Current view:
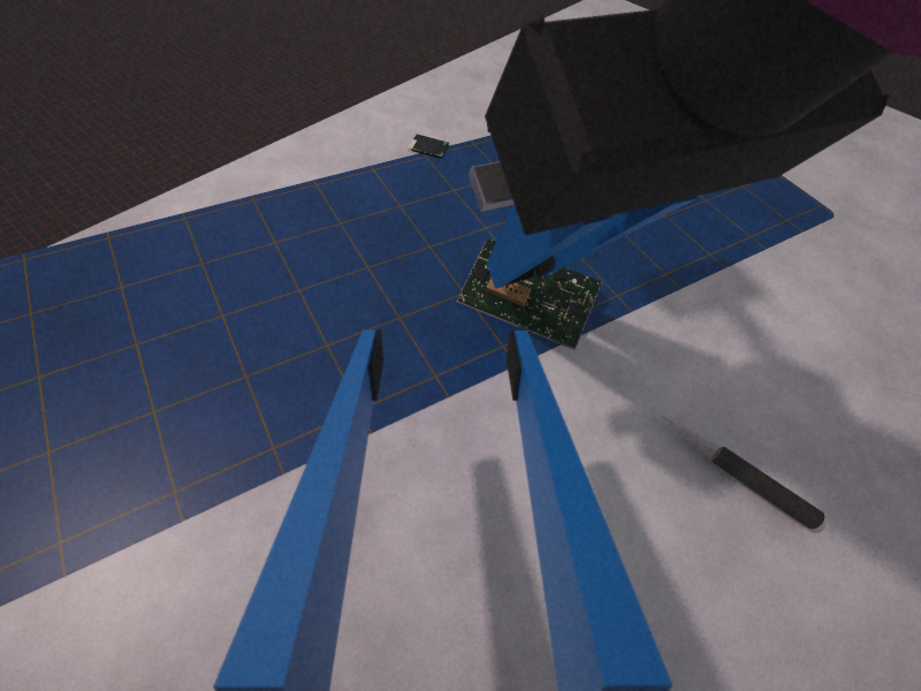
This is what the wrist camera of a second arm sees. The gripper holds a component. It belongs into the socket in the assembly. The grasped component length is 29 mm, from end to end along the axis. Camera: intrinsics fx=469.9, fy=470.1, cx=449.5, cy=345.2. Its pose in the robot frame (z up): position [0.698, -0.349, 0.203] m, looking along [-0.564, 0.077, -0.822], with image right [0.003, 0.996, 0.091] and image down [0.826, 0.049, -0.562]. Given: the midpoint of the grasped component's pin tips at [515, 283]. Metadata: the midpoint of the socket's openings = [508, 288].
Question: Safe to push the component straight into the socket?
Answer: Not yet. Roll the component 43° clockwise, as seen from its back end. Shift the component 3 mm to the left and 3 mm nearer to the camera. Then push it straight in.
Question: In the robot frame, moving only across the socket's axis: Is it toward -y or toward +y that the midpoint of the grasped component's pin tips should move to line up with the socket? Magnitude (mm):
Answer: -y, 4 mm
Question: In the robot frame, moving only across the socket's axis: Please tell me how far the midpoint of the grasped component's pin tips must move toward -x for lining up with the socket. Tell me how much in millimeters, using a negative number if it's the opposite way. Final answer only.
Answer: -2
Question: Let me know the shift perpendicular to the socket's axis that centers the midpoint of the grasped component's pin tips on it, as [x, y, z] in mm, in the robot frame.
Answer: [2.4, -3.9, -1.4]
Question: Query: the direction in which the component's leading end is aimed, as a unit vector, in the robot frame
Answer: [-0.30, 0.14, -0.94]
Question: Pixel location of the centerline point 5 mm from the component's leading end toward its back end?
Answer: [515, 280]
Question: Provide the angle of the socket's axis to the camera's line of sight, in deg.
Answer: 24°
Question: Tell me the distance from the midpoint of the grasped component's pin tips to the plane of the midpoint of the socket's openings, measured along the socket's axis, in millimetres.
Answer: 2 mm
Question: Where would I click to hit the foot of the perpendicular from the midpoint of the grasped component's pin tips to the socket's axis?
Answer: [509, 287]
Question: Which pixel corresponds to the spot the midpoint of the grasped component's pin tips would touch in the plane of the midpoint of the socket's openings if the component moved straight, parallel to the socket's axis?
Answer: [514, 284]
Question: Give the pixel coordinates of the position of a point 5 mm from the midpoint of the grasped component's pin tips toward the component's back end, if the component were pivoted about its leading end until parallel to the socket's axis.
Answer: [515, 280]
